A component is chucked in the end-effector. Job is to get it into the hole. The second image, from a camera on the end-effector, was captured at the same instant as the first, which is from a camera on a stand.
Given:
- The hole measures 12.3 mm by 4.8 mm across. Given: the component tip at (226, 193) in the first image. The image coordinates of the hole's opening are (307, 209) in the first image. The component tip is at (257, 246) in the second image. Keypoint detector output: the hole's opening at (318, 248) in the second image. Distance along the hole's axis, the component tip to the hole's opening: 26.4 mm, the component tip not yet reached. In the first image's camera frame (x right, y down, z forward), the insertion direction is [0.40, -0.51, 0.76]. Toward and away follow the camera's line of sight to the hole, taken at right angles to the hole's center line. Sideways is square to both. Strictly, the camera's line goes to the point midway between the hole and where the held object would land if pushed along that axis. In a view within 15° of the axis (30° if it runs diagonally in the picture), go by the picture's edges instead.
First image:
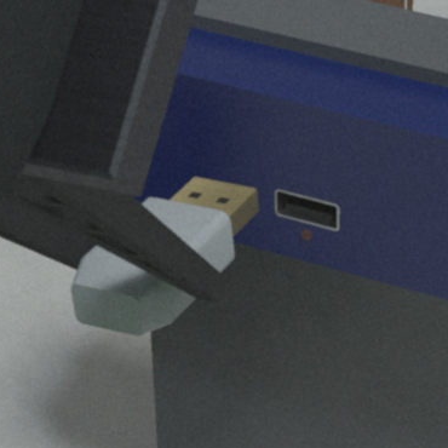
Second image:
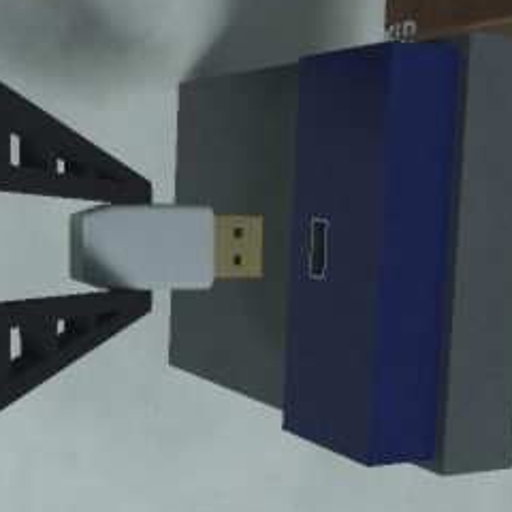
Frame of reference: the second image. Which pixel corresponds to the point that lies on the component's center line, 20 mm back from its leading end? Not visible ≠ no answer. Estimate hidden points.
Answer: (165, 246)

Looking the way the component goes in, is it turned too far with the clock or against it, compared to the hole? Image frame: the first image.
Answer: Against it

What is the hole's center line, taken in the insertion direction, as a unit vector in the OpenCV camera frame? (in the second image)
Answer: [0.91, -0.01, 0.41]

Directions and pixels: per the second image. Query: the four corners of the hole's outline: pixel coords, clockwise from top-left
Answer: (313, 220), (326, 221), (323, 276), (311, 274)

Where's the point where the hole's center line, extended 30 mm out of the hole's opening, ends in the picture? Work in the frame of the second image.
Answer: (200, 248)

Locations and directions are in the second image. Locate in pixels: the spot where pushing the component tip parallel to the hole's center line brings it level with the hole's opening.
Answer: (365, 247)

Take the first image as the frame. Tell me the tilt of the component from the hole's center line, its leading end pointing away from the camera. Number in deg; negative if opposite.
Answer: -1

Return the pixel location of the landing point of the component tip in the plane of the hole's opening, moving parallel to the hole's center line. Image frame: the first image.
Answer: (299, 126)

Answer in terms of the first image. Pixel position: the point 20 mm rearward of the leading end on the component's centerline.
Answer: (166, 252)

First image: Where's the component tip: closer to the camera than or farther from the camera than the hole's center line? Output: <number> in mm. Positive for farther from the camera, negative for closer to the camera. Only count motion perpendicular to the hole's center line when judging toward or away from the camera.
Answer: -12

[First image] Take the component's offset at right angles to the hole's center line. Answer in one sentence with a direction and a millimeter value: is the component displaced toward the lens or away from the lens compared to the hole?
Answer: It is displaced 12 mm toward the lens.
